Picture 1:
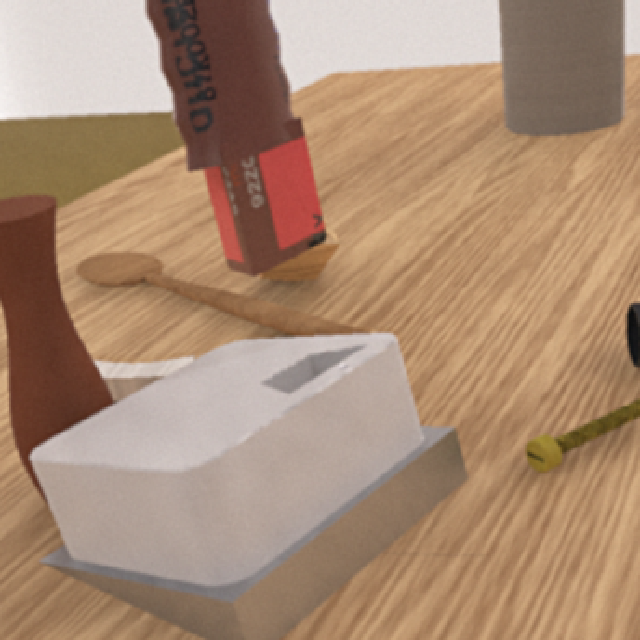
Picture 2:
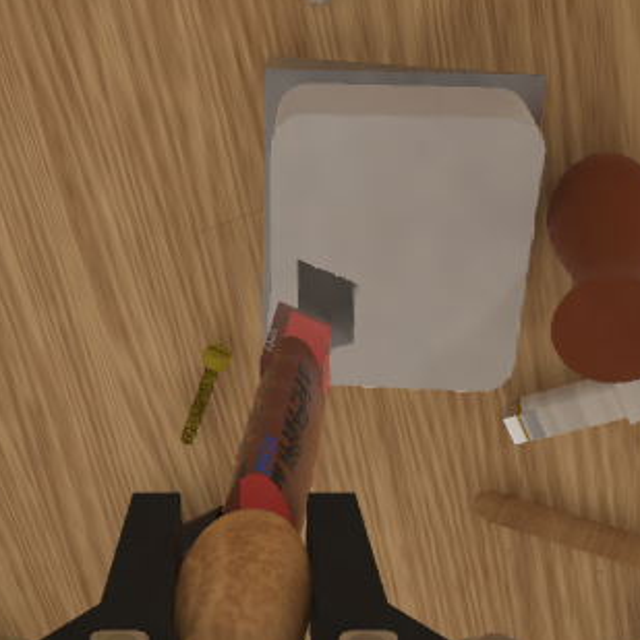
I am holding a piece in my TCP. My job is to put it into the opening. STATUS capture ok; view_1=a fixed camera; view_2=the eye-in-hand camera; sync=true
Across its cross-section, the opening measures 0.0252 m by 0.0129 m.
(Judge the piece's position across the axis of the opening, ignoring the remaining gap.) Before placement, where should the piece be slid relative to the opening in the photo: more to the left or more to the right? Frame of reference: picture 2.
It should be slid more to the right.
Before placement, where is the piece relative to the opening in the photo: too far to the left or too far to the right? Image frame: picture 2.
It's too far to the left.
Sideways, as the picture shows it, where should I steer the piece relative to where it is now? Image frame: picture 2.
Further right
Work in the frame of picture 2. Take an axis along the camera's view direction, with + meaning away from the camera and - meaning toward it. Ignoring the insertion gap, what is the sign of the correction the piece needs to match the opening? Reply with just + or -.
+
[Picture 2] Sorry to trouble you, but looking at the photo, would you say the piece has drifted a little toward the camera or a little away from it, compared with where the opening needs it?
toward
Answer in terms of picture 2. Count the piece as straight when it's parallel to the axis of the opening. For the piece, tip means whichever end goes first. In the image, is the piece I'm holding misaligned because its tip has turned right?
Yes
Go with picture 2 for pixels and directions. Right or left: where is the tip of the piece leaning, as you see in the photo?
right
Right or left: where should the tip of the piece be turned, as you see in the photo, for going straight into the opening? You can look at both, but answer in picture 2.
left
